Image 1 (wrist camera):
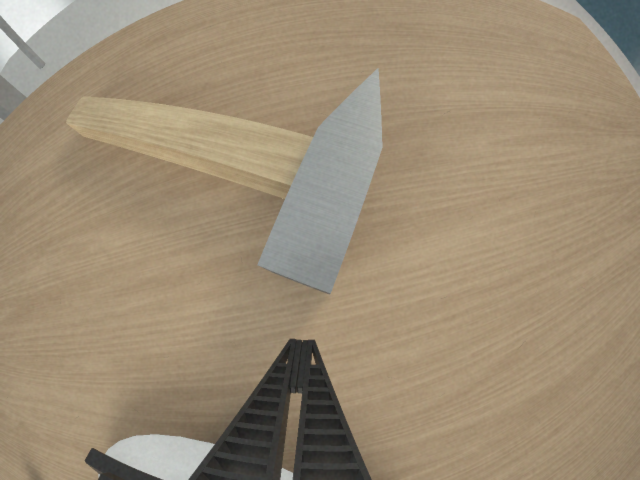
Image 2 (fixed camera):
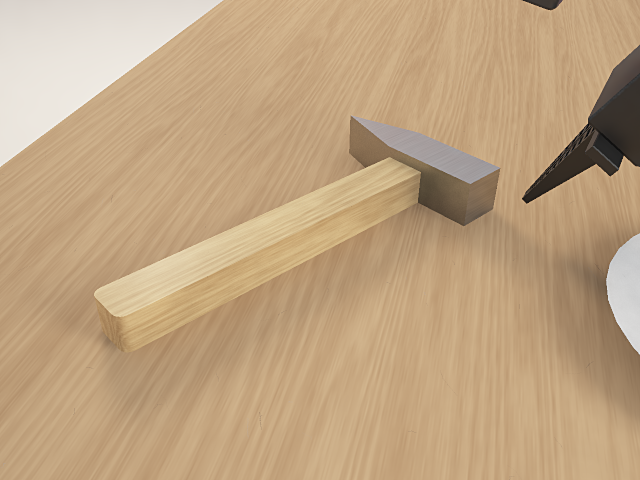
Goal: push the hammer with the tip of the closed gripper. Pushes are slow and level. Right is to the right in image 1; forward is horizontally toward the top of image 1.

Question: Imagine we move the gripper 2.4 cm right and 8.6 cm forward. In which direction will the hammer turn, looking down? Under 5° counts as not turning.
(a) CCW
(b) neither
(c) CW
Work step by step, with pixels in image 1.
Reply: The push goes from (302, 342) to (353, 156).
In image 1, it goes mostly up.
The center of mass is at (309, 177). Projected to the push's height, it's at (308, 171).
The push's line passes right of the center of mass.
Pushing up, right of the center of mass, turns it counterclockwise.
Answer: a
